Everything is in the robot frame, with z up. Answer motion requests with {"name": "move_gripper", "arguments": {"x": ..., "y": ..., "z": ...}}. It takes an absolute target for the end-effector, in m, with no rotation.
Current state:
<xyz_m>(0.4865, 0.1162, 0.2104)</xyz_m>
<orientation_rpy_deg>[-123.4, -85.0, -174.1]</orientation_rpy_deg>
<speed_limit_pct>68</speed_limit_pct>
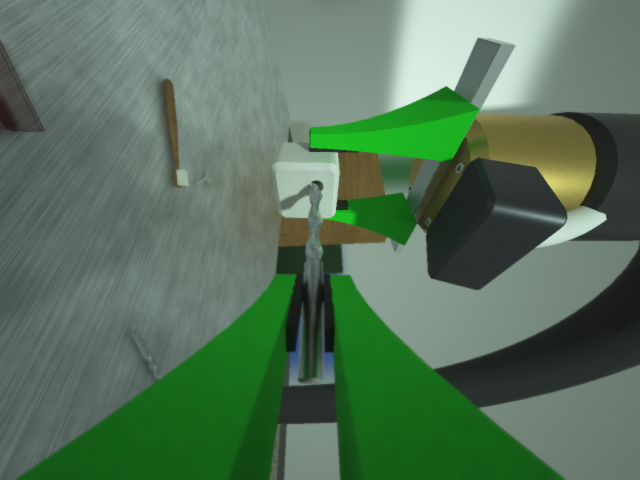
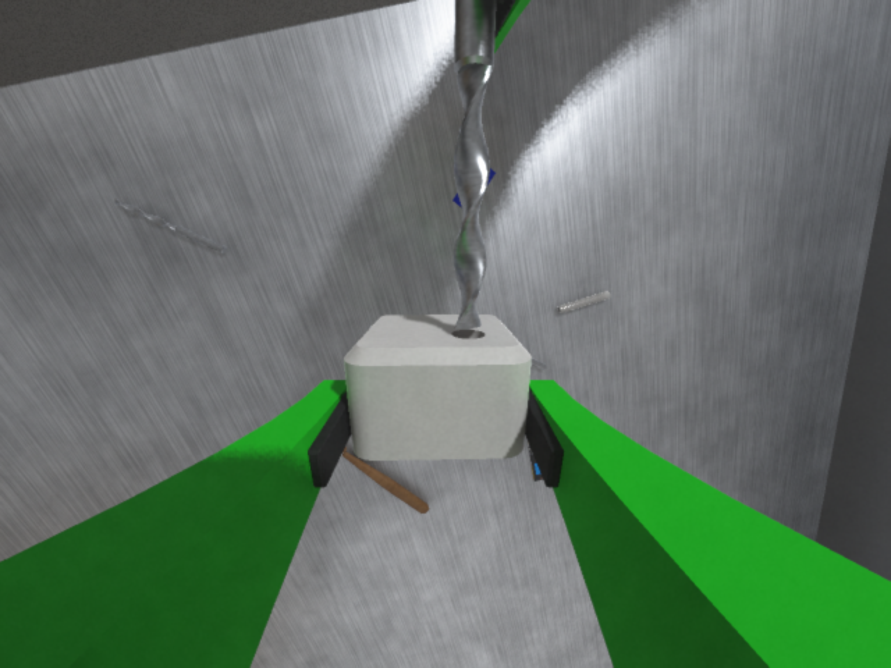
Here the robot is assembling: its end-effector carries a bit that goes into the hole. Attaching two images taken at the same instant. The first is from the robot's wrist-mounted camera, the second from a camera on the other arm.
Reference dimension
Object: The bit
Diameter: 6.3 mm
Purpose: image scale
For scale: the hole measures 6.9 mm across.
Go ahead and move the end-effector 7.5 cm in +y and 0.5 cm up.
{"name": "move_gripper", "arguments": {"x": 0.4865, "y": 0.1912, "z": 0.2154}}
